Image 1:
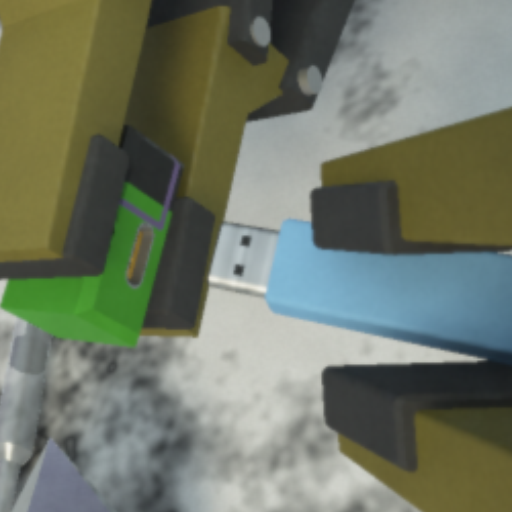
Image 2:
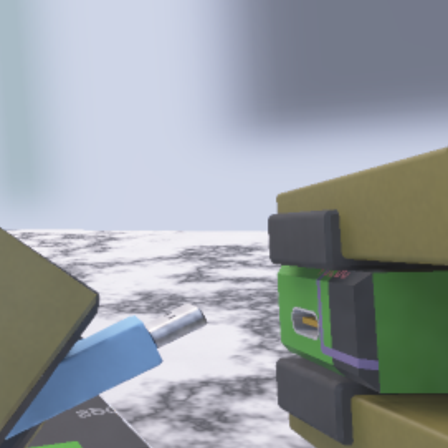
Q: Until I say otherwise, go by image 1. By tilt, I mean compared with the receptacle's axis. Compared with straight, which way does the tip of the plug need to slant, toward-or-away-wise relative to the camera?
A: Away from the camera
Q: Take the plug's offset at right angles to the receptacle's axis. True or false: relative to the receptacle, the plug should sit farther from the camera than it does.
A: True
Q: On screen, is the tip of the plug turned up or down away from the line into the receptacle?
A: up
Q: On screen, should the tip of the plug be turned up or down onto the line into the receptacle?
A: down
